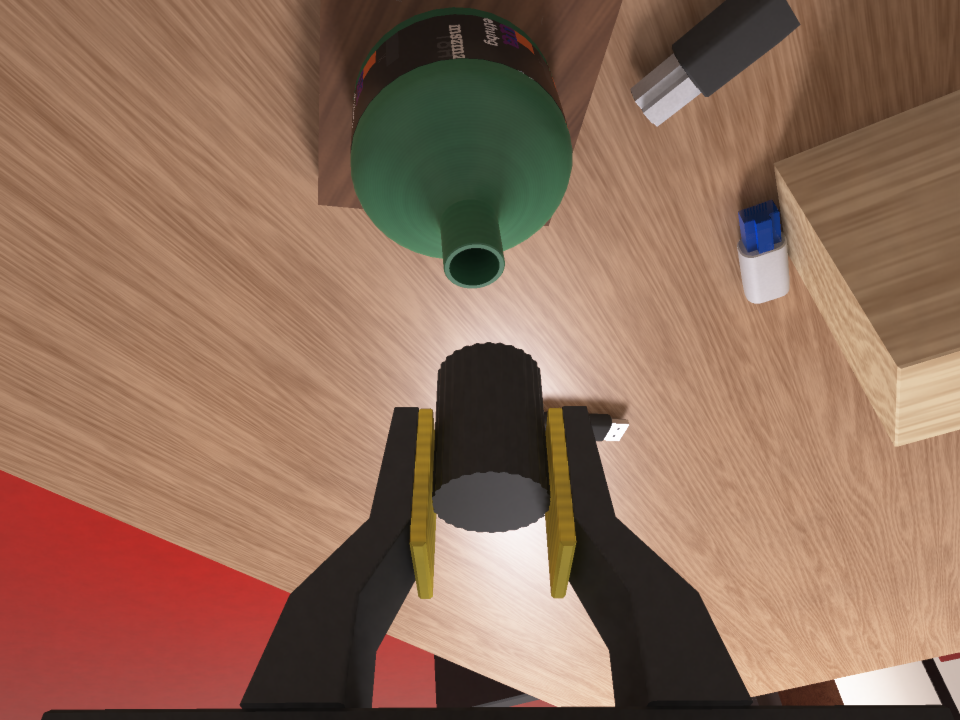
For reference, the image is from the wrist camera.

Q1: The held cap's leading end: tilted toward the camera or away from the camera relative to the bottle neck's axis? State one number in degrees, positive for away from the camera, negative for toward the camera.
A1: 2
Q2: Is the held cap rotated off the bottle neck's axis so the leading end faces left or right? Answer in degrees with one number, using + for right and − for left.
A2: 5
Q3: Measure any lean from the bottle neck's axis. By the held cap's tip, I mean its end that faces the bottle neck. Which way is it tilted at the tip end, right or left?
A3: right
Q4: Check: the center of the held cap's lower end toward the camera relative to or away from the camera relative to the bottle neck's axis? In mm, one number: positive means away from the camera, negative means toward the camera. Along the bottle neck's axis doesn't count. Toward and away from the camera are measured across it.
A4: -3
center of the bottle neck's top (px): [474, 267]
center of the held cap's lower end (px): [489, 377]
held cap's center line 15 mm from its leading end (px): [490, 445]
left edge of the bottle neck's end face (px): [443, 271]
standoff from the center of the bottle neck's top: 33 mm
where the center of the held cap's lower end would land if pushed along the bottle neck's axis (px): [474, 257]
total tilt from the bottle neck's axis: 5°
